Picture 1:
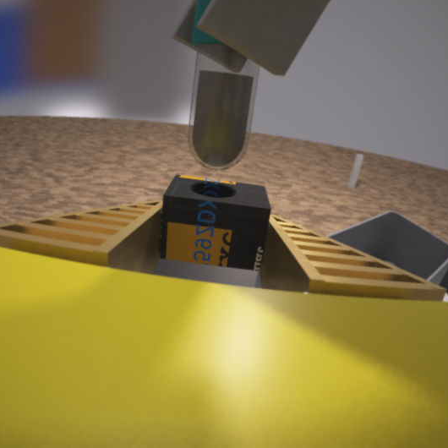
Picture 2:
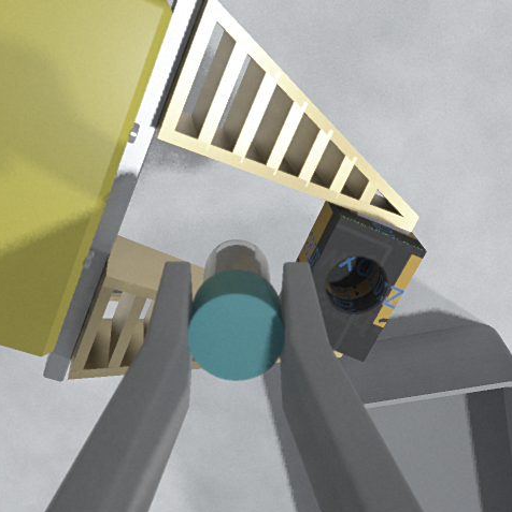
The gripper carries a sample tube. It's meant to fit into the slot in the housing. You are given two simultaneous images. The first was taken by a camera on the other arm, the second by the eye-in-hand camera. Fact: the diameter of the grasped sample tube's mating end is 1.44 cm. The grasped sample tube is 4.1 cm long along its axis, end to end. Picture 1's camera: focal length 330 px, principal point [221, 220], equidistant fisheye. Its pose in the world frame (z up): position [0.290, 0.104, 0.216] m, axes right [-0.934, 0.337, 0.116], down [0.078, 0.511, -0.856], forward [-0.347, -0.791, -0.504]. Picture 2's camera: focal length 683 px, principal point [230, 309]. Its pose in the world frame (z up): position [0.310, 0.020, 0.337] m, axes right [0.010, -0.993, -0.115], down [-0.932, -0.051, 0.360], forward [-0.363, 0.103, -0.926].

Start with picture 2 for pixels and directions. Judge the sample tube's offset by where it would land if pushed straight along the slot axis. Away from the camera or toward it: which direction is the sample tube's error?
Toward the camera.

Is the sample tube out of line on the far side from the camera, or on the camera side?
On the camera side, 20.0 mm.

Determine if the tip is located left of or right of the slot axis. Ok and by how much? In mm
left, 26.9 mm

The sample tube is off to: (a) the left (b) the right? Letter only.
a
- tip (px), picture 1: [214, 168]
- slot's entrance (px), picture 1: [213, 189]
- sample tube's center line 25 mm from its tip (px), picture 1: [228, 63]
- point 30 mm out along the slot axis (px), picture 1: [224, 103]
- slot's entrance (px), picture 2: [355, 285]
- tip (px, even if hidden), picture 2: [237, 260]
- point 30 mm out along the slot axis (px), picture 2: [377, 336]
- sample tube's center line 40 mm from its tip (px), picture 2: [236, 337]
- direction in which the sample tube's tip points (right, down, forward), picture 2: [0.01, -0.41, 0.91]
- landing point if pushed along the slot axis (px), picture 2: [237, 238]
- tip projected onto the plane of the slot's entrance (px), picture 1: [207, 230]
